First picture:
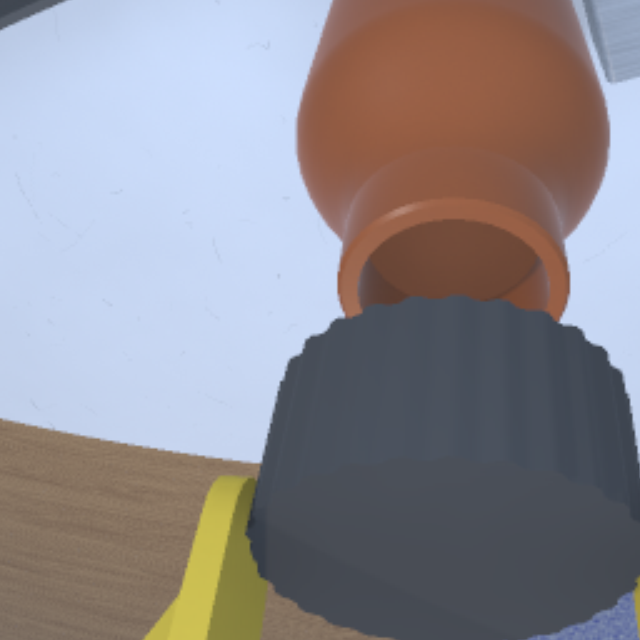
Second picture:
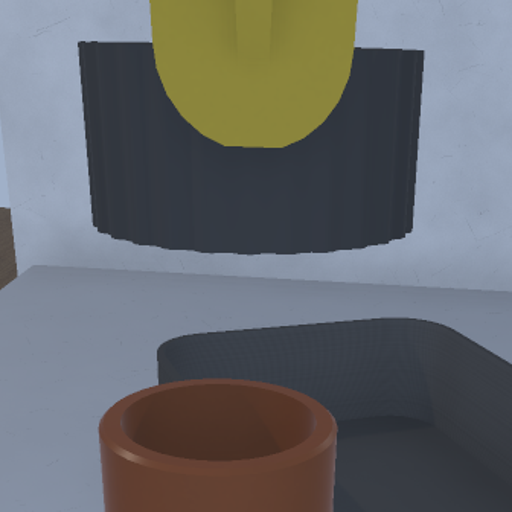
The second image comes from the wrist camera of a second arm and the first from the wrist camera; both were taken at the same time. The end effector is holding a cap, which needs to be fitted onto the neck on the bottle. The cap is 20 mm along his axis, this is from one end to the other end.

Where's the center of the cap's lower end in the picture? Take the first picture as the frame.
(453, 419)

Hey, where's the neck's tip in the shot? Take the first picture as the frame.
(453, 295)

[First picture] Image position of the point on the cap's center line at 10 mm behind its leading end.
(450, 490)

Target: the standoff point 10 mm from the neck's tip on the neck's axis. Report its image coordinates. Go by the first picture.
(454, 345)

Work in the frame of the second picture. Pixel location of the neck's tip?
(219, 419)

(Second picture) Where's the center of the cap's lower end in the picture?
(254, 222)

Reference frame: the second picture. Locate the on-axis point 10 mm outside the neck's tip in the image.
(218, 350)

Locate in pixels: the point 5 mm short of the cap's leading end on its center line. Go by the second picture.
(254, 180)

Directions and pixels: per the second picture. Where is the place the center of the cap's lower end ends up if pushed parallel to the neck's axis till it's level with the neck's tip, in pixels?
(252, 419)

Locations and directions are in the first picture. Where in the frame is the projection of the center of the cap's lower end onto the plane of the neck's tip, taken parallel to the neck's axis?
(452, 270)

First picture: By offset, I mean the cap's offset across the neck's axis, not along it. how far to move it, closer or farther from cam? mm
farther, 4.6 mm

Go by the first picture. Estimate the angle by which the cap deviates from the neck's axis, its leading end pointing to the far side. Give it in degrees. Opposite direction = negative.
-1

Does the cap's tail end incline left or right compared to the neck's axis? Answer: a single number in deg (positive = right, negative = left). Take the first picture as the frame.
-2

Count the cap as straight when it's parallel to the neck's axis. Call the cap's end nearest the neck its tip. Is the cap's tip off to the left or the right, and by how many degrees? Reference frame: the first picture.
The right, 2°

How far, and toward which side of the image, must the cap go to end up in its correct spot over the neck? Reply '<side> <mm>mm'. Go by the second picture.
left 4.6mm

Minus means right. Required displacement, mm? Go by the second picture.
4.6 mm
